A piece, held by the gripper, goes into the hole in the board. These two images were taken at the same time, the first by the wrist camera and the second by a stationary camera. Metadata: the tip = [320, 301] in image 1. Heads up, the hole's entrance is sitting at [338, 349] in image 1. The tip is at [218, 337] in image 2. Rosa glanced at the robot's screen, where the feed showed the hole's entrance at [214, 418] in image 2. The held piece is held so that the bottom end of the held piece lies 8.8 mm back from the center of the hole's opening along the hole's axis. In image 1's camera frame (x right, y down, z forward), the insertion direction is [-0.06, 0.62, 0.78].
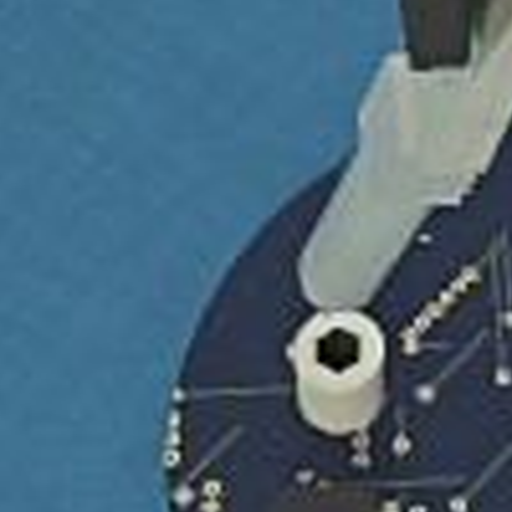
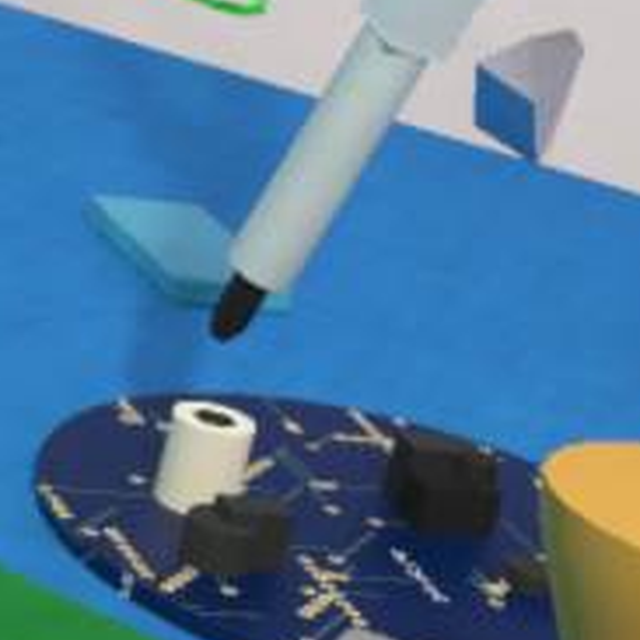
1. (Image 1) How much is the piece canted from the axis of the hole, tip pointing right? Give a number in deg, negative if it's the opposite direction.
-12

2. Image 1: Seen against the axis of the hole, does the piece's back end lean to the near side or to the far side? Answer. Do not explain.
Near side

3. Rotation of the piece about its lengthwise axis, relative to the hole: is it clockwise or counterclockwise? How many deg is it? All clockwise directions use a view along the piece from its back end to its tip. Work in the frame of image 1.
Unclear from this view: probably between 0 deg and 32 deg counterclockwise. I'd look again from closer, or from another side.
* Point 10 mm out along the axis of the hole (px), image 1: [335, 302]
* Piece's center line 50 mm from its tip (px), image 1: [444, 97]
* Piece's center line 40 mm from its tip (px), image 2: [409, 21]
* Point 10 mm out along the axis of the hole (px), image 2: [236, 330]
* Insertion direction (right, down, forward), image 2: [-0.22, 0.94, 0.27]
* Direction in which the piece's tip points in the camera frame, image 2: [-0.47, 0.82, 0.34]
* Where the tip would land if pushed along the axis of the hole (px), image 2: [199, 414]
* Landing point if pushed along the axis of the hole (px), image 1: [323, 343]

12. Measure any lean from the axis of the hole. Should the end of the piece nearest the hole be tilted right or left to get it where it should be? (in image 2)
right
